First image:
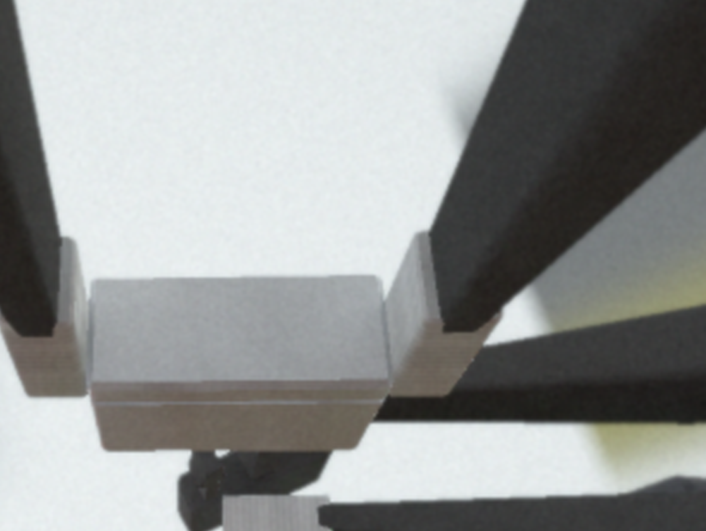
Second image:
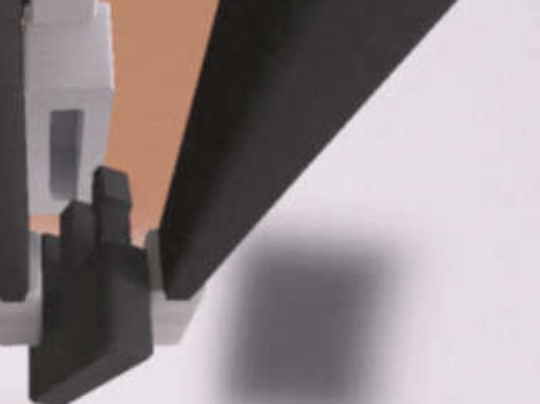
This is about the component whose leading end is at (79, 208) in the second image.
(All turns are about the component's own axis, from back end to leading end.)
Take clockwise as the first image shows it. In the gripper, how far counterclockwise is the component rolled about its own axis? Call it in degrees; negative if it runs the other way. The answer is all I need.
25
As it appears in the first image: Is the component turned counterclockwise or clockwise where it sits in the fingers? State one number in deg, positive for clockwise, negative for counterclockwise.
-25
